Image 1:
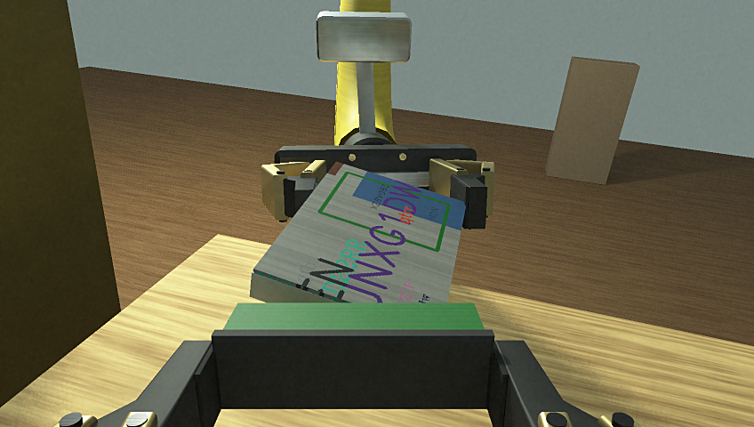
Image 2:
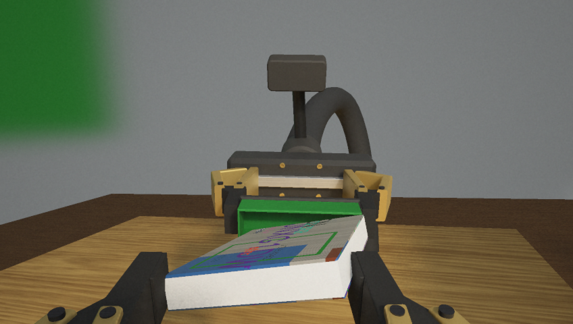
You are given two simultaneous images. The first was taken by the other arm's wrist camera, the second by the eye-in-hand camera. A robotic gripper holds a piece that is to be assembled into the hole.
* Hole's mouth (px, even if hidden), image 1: [356, 331]
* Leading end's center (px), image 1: [340, 316]
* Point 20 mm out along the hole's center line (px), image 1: [358, 303]
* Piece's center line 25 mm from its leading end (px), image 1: [360, 274]
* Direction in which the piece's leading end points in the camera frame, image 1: [-0.25, 0.49, -0.84]
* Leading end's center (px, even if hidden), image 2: [308, 233]
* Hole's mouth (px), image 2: [298, 227]
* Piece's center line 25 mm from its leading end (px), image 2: [297, 242]
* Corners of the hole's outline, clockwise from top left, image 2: [239, 211], [360, 215], [358, 243], [239, 239]
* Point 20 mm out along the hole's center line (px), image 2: [298, 242]
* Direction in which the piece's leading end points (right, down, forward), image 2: [0.30, 0.00, 0.95]
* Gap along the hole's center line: 9.4 mm
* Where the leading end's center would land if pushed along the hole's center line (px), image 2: [307, 227]
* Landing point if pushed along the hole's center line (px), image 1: [339, 330]

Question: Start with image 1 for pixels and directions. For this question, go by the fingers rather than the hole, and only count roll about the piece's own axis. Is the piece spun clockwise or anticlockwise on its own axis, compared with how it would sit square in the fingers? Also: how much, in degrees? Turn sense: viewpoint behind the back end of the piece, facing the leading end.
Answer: Anticlockwise, 11 deg

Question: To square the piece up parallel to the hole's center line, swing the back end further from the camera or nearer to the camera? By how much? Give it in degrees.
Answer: Further, 15 deg

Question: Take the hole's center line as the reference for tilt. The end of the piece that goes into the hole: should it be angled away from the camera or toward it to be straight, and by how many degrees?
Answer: Toward the camera, 15°

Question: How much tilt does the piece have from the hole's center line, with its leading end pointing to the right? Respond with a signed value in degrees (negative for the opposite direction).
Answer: -13

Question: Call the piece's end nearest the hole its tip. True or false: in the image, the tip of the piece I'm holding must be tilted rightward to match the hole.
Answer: True

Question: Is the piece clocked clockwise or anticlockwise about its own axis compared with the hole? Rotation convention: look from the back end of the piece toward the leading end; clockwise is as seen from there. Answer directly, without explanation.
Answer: Anticlockwise

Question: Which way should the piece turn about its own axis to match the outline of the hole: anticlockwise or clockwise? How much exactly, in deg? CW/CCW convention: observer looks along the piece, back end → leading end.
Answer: Clockwise, 14 deg

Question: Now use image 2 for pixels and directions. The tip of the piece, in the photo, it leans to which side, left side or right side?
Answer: right

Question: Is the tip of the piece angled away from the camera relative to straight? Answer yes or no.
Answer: yes

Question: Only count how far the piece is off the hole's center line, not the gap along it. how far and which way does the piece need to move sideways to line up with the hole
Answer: 5.8 mm left
